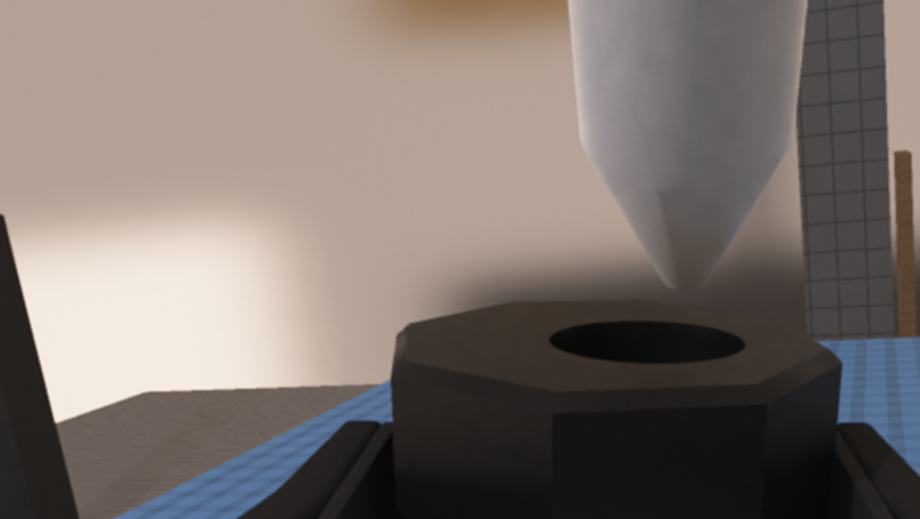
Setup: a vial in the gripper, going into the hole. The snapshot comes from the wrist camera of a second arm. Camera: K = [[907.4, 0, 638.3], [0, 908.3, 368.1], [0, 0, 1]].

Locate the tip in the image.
(685, 276)
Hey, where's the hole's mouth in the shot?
(647, 340)
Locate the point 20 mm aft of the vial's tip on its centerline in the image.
(686, 137)
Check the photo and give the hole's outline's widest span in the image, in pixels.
196
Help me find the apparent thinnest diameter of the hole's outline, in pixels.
43
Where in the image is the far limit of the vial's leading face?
(684, 261)
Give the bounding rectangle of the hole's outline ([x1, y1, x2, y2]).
[549, 320, 745, 363]
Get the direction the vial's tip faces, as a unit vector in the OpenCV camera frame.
[0.03, 0.70, 0.71]
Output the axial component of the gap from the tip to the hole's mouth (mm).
8.5
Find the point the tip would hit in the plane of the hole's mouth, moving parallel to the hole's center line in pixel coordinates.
(682, 342)
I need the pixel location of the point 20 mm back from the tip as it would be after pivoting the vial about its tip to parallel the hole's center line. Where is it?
(691, 113)
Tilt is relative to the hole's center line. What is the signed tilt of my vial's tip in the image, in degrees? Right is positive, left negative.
2°
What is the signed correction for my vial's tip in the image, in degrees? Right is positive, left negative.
-2°
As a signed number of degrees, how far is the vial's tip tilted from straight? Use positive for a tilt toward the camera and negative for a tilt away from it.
-31°
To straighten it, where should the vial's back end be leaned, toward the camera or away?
It should be leaned away from the camera.
